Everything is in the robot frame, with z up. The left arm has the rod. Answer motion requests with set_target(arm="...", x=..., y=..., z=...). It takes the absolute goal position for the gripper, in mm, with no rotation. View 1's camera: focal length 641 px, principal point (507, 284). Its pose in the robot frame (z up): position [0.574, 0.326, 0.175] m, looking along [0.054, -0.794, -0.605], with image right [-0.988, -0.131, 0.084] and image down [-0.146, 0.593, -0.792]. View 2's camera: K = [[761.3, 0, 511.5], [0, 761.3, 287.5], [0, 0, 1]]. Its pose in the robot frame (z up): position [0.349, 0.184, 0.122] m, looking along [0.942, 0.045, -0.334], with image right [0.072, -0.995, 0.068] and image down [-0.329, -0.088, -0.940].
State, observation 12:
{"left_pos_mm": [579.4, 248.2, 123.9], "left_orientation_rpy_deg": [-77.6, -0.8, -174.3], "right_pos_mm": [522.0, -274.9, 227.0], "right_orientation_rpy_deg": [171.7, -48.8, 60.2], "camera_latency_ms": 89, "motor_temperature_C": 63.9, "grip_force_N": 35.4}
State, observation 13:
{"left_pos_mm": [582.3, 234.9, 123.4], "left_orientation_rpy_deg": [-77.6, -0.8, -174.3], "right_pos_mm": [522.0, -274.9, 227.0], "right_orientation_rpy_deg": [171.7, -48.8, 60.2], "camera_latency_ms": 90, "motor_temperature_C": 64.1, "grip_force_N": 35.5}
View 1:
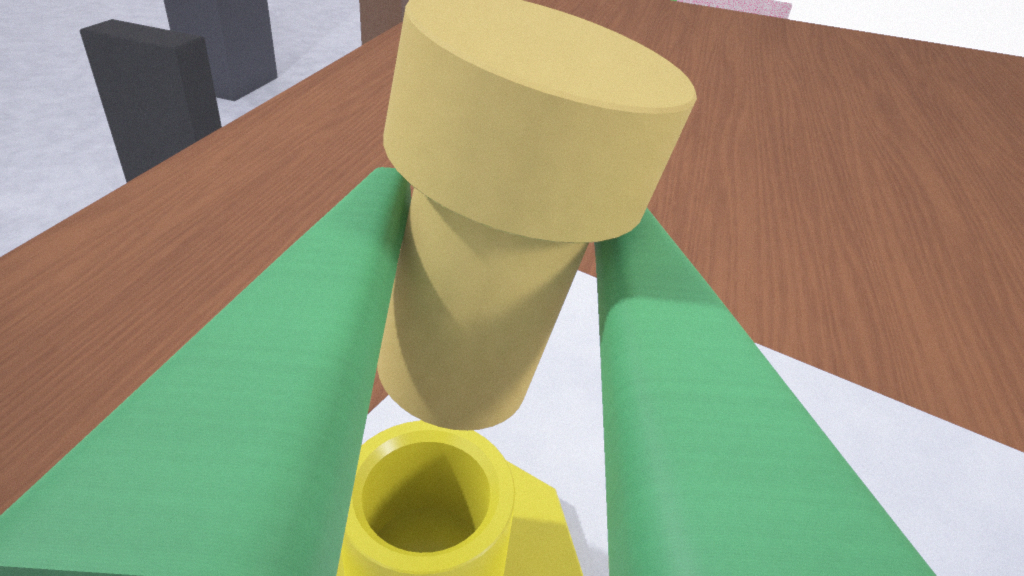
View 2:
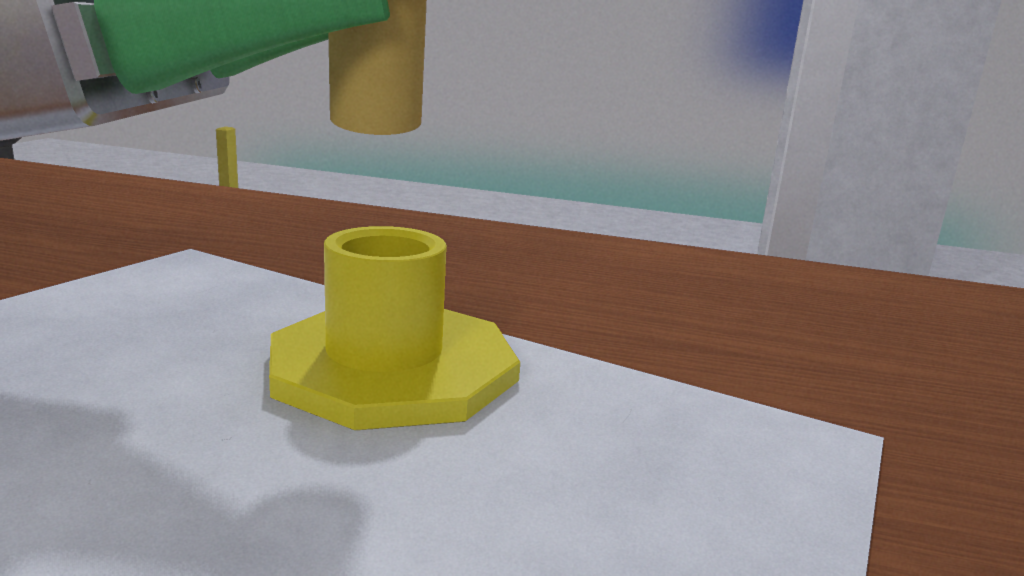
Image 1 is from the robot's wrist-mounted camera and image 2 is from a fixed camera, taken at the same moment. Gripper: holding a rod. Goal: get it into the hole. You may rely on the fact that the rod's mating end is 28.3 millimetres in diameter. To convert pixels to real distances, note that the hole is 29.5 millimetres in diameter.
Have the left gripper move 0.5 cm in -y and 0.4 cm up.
set_target(arm="left", x=582.3, y=229.9, z=127.4)

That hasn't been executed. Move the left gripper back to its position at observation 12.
set_target(arm="left", x=579.4, y=248.2, z=123.9)

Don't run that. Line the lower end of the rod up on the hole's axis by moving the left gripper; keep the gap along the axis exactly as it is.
set_target(arm="left", x=587.6, y=232.4, z=123.4)

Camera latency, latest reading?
90 ms
